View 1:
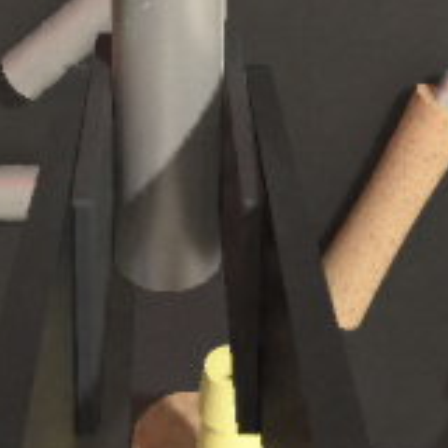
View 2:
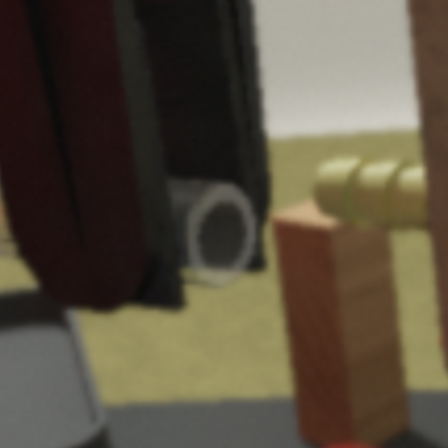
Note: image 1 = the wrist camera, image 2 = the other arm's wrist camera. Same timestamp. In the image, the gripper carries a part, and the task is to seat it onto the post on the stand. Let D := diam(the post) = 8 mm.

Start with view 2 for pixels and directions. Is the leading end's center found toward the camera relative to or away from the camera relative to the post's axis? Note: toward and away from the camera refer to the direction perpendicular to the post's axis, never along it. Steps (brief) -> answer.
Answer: View 2: leading end at [222, 236], post at [329, 190]
View 1: leading end at [167, 256], post at [232, 366]
Let g be the gap along the axis, d the offset away from view 2's camera, and s the offset downward in view 2
s ≈ 6.7 mm
In view 2 it looks 12.0 mm out along the axis: 0.78 g - 0.62 d + 0.01 s = 12.0
In view 1 it looks -7.6 mm across the axis (right is positive): 0.91 d - 0.42 s = -7.6
Solving: g = 11.1 mm, d = -5.3 mm
So: toward
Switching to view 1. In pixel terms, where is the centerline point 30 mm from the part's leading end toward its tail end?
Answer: [167, 14]
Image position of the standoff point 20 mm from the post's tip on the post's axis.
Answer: [235, 210]
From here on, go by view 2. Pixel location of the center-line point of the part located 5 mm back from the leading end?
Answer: [191, 232]
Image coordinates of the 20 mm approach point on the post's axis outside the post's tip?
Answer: [202, 177]
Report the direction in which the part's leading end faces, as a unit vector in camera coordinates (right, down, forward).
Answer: [0.80, 0.10, -0.59]
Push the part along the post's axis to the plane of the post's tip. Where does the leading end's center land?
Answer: [294, 245]
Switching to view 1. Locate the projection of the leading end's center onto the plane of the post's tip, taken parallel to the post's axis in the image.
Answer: [167, 337]
